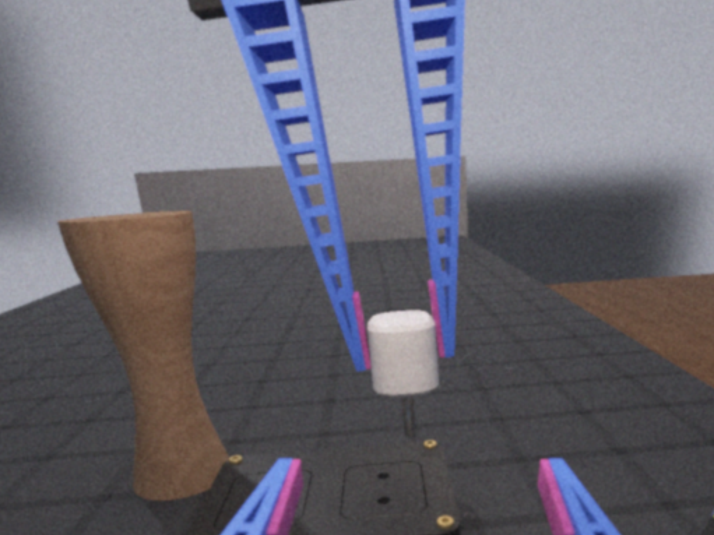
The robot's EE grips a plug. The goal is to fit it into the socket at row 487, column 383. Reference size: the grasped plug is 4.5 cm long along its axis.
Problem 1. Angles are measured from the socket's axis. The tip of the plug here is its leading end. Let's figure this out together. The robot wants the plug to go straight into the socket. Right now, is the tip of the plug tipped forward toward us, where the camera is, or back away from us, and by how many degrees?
Forward toward us, 4 degrees.

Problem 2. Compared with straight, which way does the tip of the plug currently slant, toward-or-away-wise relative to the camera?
Toward the camera

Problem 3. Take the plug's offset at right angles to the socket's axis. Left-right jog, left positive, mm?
12.1 mm

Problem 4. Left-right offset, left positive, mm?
-12.1 mm

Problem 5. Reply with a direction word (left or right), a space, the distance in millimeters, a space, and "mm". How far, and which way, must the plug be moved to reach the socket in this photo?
left 12.1 mm

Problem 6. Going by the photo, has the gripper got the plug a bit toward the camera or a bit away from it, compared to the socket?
A bit away from the camera, 13.7 mm.

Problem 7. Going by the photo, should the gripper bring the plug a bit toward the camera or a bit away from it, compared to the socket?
A bit toward the camera, 13.7 mm.
